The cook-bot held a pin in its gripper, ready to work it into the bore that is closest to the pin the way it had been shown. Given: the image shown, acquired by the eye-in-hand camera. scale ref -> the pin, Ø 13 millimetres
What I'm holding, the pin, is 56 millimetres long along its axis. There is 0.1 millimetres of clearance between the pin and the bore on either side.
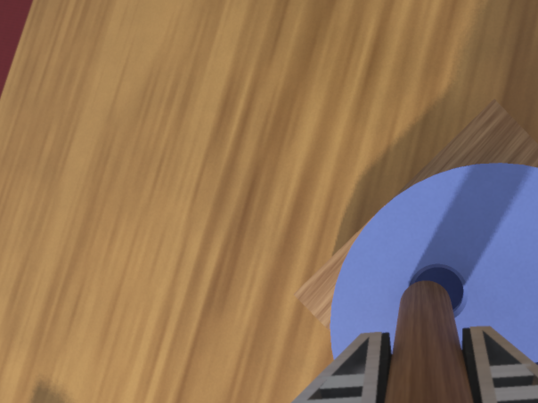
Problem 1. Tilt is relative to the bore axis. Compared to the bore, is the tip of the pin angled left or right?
Left.

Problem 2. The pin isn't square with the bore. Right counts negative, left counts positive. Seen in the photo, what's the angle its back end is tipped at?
-5°

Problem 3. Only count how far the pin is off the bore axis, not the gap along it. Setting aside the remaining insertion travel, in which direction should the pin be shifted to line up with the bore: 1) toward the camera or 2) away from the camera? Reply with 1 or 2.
1

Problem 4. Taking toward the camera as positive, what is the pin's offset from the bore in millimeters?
-3.1 mm

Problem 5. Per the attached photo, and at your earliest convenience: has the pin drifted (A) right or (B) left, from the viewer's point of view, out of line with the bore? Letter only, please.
B

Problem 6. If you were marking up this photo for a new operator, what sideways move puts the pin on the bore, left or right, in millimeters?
Right, 2.5 mm
